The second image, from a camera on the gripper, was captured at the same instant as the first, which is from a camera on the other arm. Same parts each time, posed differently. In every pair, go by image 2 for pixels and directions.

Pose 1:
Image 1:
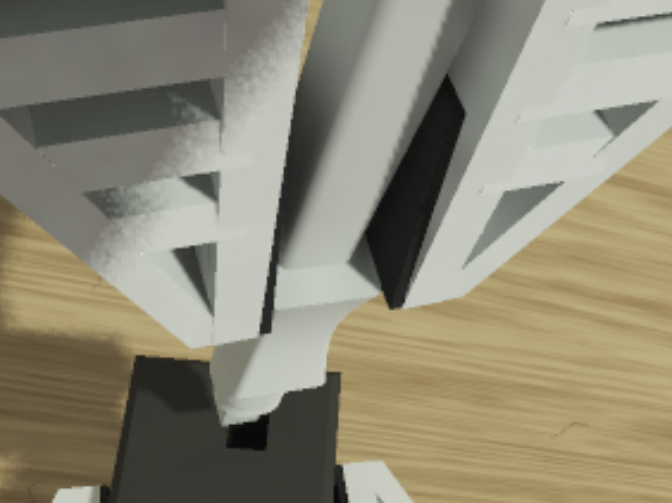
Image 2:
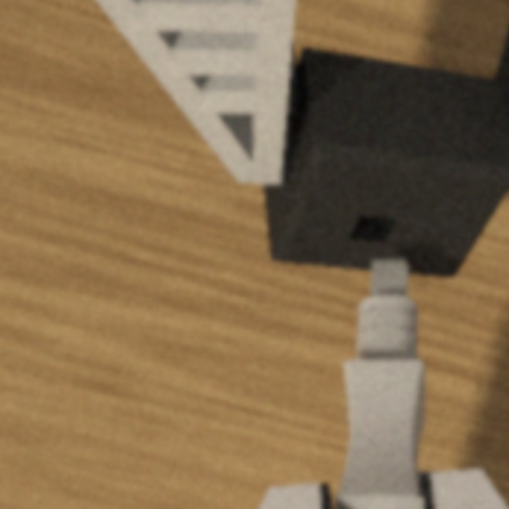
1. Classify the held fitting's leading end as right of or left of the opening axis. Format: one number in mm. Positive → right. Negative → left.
1.3

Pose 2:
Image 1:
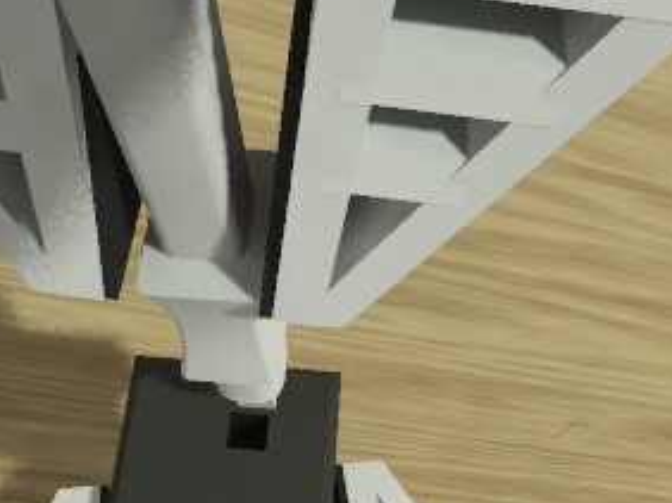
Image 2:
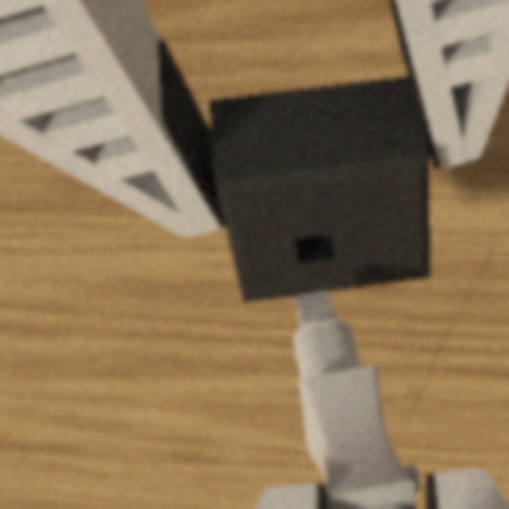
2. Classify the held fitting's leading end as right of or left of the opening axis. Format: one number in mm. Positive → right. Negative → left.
-1.2

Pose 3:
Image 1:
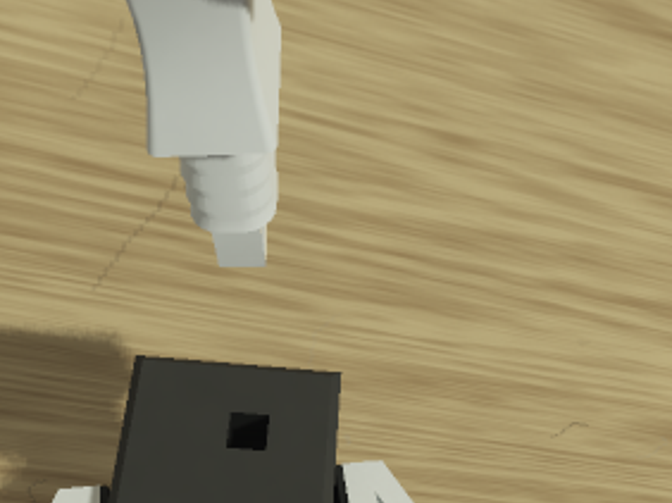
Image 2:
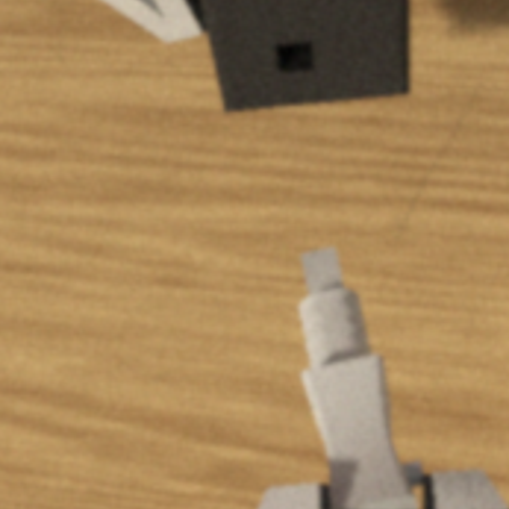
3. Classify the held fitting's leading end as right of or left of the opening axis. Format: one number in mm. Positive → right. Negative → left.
0.4
